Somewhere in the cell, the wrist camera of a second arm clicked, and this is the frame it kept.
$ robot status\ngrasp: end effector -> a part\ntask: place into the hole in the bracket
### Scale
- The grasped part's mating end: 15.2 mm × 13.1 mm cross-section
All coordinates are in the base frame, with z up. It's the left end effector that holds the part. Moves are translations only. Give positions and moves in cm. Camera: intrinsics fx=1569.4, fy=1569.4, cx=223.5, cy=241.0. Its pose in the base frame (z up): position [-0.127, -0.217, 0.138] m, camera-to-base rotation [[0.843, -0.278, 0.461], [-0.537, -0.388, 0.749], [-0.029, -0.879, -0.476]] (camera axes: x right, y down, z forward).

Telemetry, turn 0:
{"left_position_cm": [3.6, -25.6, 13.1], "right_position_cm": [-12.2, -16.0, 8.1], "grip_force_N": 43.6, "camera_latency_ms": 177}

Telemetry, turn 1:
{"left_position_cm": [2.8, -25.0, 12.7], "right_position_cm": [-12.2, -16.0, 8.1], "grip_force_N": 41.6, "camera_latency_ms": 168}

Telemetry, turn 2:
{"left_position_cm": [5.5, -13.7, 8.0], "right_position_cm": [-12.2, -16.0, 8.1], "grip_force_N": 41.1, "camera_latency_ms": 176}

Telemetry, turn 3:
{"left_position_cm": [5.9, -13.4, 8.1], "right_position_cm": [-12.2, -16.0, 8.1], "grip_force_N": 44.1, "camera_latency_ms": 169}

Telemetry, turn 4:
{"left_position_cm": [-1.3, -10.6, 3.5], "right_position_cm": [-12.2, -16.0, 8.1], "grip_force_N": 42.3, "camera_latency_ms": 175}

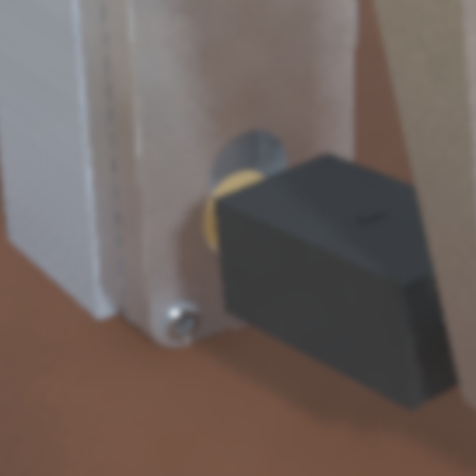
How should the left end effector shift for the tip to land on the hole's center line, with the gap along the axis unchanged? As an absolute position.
[0.0, -10.6, 3.1]

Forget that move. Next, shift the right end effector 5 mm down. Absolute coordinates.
[-12.2, -16.0, 7.6]
